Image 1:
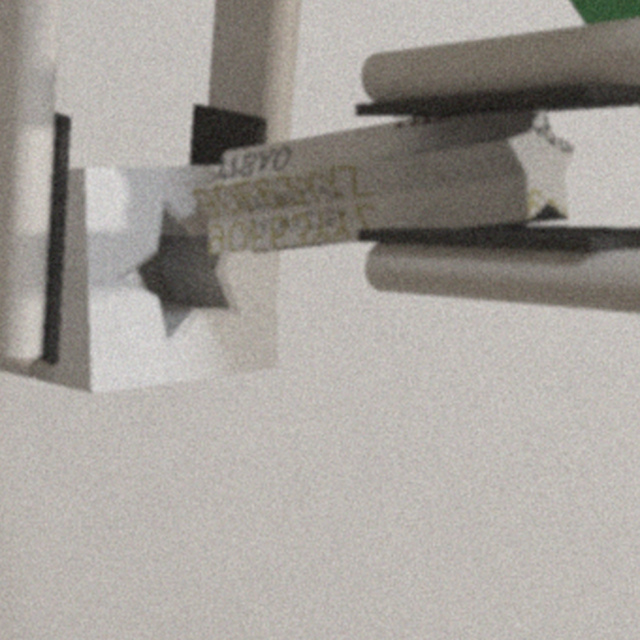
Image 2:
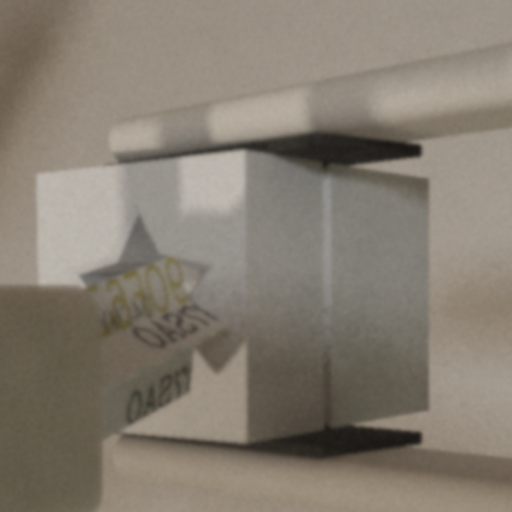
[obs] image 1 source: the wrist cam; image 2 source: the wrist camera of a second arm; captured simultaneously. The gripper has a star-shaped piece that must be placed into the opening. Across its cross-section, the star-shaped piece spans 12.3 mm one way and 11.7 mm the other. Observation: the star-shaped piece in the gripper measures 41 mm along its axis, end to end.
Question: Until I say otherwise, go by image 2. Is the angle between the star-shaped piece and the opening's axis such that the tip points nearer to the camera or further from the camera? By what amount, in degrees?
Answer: Further, 6 degrees
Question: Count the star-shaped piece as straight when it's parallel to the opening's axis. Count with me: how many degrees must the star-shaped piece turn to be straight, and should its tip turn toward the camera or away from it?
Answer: 6 degrees, toward the camera.
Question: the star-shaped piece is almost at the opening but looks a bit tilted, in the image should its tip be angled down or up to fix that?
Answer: its tip should be angled down.
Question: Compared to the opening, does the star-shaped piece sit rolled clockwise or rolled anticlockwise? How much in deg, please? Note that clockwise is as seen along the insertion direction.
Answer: Clockwise, 19 degrees
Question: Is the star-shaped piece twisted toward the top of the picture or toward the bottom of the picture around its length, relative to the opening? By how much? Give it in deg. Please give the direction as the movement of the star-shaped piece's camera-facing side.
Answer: Down, 19 degrees
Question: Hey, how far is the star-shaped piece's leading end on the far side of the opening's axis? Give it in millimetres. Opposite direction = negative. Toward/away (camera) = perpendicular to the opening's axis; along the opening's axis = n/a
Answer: -8
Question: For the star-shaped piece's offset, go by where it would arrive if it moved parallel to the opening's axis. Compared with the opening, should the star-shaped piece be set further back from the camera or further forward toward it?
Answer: Further back
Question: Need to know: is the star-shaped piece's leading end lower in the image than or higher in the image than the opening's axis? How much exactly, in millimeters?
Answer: Lower, 2 mm
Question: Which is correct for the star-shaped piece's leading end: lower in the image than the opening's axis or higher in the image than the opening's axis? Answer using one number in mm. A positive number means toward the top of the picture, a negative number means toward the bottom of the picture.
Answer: -2
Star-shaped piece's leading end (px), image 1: (229, 208)
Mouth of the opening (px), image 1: (187, 273)
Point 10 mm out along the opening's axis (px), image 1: (236, 277)
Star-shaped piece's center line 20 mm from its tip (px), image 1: (367, 188)
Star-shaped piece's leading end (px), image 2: (162, 324)
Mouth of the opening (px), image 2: (134, 299)
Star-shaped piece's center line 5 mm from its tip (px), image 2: (133, 337)
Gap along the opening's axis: 6 mm
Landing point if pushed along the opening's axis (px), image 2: (200, 322)
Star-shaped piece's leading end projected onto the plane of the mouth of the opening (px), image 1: (201, 207)
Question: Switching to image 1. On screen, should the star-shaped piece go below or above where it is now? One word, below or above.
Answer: below
